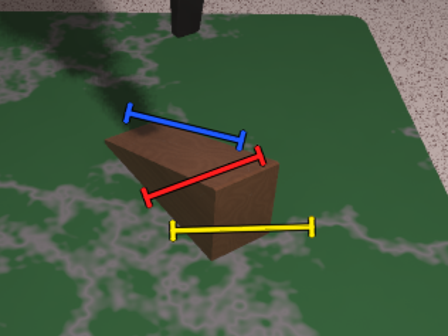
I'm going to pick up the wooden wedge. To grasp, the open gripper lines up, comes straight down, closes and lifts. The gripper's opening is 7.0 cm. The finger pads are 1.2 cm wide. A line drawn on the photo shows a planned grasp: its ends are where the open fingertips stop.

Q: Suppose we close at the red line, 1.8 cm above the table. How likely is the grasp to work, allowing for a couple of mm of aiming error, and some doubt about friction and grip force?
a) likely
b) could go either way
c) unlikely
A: a
